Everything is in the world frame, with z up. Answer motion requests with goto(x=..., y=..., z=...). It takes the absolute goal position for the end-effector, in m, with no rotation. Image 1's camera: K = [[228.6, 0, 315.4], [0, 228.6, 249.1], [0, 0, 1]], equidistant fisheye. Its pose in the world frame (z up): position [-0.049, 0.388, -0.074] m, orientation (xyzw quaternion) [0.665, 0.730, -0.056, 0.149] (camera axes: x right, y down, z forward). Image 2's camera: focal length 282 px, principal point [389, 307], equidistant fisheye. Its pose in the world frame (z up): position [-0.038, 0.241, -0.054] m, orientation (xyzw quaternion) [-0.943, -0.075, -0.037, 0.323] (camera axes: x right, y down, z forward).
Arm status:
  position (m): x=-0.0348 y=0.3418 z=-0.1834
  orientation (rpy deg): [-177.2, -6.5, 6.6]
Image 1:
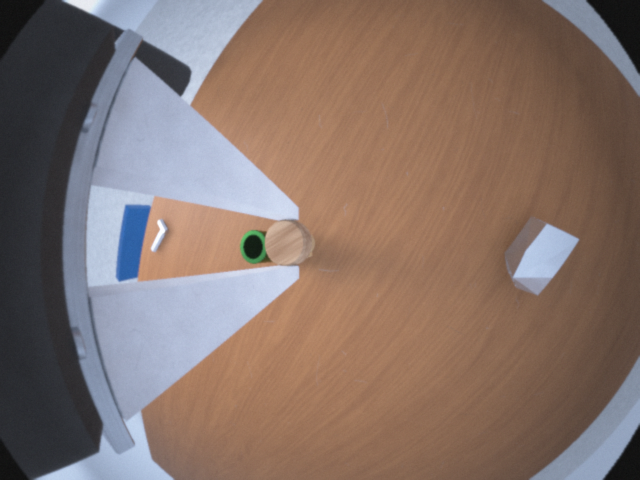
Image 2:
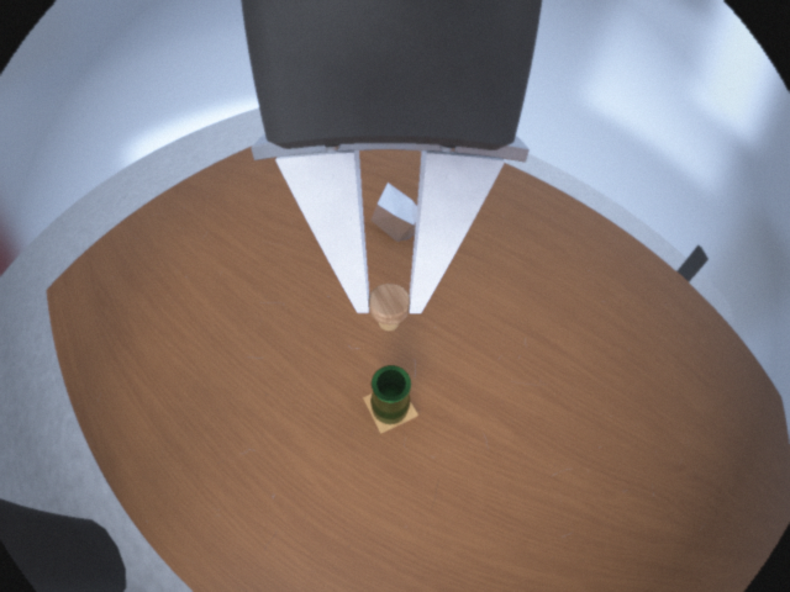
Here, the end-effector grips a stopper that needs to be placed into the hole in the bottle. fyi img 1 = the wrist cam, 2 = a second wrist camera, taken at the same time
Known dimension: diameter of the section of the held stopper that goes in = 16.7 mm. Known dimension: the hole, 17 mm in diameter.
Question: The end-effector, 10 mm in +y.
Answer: goto(x=-0.0348, y=0.3518, z=-0.1834)
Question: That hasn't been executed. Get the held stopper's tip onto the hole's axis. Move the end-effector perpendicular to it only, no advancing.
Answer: goto(x=-0.0283, y=0.3025, z=-0.1855)
